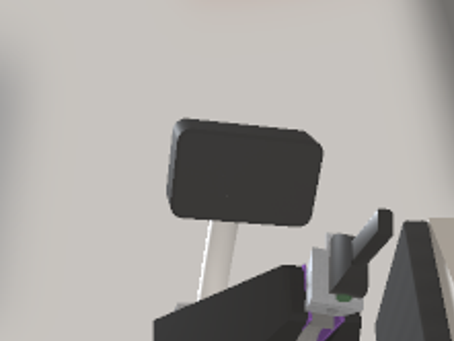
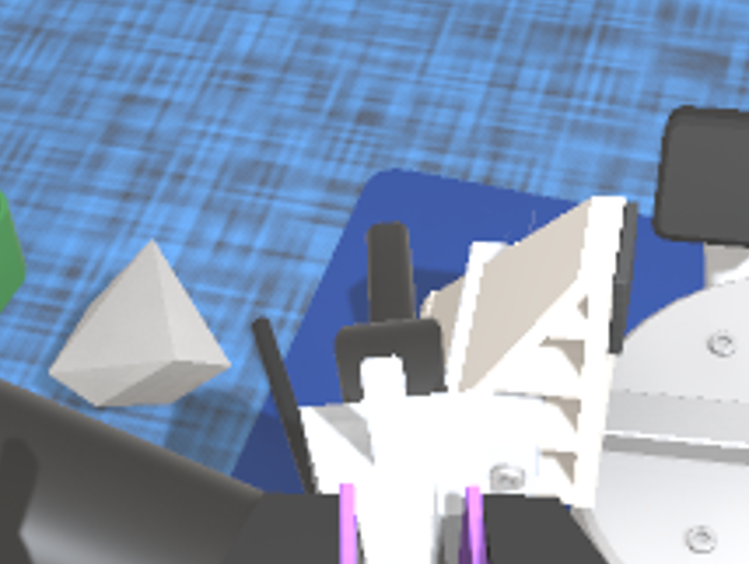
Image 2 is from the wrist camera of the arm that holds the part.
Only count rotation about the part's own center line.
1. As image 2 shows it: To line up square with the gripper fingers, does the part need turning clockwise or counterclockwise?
clockwise
